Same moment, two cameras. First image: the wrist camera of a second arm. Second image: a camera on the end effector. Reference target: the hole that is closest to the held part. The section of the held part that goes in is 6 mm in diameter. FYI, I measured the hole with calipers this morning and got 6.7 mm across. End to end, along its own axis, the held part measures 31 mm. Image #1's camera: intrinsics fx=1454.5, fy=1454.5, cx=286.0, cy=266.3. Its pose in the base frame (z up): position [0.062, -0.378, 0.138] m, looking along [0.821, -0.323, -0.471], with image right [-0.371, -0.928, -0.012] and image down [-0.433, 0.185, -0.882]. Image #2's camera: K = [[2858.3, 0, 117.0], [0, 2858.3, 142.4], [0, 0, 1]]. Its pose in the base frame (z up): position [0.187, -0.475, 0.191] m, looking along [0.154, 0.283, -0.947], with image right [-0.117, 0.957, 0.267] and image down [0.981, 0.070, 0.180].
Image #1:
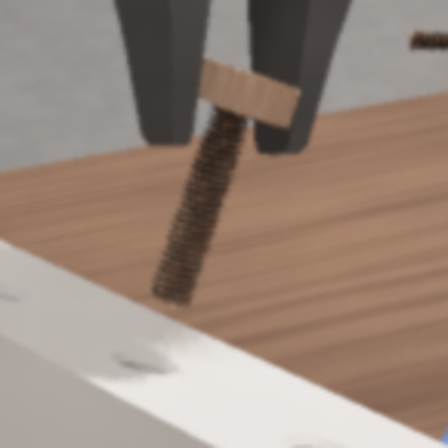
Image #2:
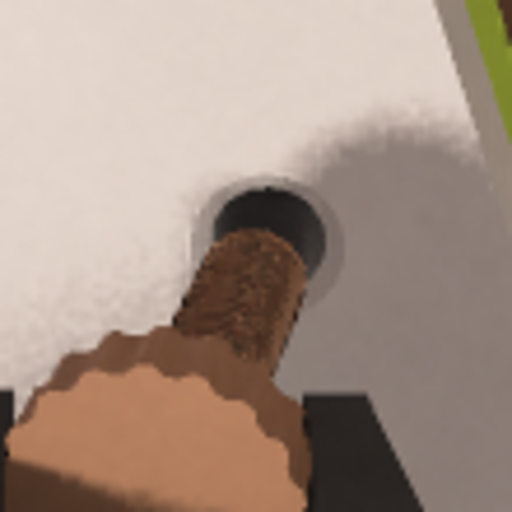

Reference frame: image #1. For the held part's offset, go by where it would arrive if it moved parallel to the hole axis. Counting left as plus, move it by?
1.1 mm
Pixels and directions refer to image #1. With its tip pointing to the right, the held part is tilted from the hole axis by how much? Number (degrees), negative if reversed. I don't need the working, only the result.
-6
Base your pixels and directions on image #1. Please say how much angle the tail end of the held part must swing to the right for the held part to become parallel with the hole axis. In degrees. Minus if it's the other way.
-6
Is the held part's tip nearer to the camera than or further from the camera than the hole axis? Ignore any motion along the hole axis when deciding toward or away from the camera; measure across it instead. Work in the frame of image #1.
Nearer
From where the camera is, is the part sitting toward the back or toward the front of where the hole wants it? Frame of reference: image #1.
front
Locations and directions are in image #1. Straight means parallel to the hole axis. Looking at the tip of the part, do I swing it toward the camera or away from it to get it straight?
Away
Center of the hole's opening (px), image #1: (145, 362)
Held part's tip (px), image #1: (168, 301)
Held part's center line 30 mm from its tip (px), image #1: (244, 76)
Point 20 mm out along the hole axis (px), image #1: (179, 214)
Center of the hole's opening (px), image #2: (267, 248)
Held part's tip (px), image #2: (254, 278)
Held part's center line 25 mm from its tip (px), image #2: (171, 464)
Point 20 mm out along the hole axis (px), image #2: (254, 382)
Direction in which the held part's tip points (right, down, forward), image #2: [0.20, -0.30, 0.93]
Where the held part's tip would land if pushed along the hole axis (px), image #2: (260, 223)
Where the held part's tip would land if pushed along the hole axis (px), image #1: (153, 367)
